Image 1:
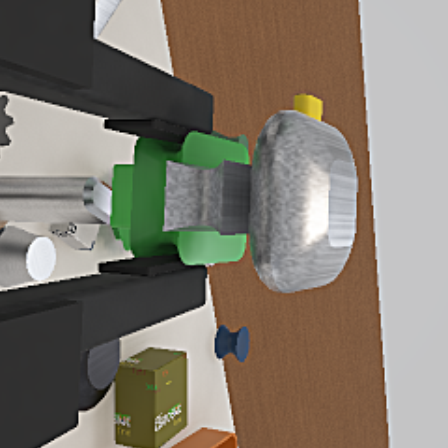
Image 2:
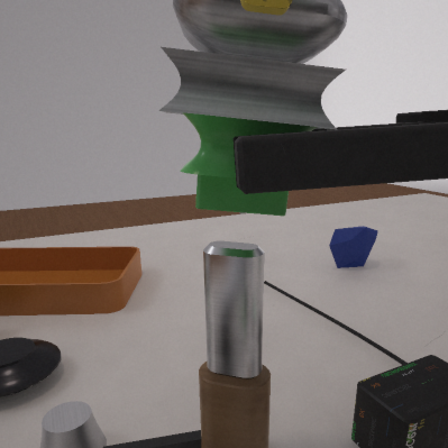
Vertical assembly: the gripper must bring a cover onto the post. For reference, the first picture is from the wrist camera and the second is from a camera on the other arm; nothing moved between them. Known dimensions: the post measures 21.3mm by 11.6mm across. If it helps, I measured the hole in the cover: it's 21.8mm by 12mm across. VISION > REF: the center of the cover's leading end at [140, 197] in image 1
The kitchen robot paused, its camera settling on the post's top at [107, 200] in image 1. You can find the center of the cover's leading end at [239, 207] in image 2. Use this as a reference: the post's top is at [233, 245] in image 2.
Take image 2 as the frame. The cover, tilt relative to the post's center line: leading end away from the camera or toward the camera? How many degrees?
Toward, 1°
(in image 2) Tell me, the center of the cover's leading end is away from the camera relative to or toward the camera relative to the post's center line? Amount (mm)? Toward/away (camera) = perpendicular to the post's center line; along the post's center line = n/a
Toward, 0.9 mm
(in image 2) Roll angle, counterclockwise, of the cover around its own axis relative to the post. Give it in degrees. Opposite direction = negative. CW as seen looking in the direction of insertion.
20
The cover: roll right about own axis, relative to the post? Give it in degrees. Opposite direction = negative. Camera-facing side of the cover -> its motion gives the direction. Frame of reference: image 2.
20
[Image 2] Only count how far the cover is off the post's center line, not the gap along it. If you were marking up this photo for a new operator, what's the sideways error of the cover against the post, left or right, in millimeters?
Right, 2.2 mm
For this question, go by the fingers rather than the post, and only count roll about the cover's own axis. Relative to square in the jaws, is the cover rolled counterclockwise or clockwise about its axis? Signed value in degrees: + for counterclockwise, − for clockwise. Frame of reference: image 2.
-1
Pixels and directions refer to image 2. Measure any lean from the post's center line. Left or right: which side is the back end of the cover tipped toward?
Right
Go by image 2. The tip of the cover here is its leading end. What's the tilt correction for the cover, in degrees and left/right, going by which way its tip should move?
5° right
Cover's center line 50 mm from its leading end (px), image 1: [293, 202]
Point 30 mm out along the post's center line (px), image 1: [193, 202]
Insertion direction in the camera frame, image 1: [-0.91, -0.01, 0.42]
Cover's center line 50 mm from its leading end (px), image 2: [255, 35]
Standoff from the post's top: 13.3 mm
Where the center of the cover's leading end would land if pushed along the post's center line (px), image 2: [239, 245]
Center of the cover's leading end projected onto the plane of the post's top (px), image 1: [103, 197]
